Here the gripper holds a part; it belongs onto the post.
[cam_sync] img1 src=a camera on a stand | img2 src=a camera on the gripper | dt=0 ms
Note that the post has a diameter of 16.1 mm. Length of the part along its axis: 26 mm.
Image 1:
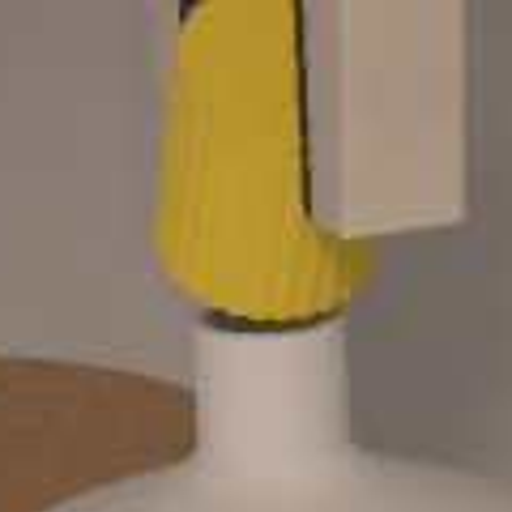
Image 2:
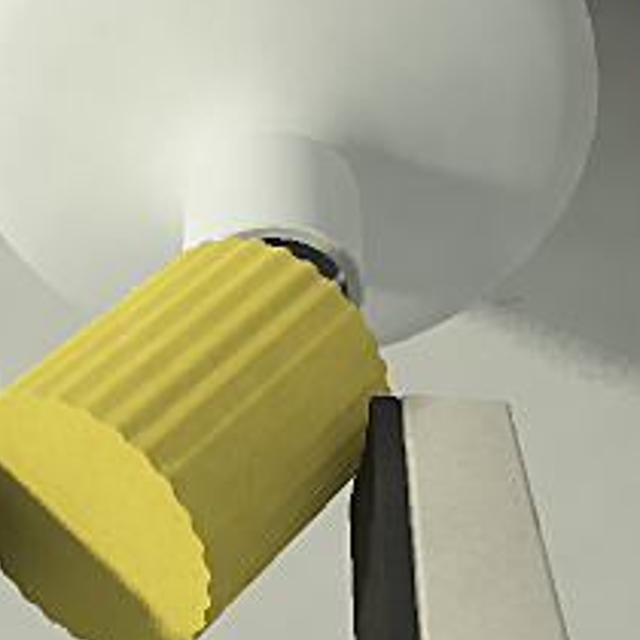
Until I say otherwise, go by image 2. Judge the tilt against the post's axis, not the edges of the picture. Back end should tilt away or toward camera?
away
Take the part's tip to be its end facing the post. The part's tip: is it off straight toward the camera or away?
Away, by 7°.
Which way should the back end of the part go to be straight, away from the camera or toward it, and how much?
Away from the camera, 7 degrees.
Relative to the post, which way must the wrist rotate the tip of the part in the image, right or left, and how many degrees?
Left, 32 degrees
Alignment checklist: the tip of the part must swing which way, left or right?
left
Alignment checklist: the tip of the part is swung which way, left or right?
right
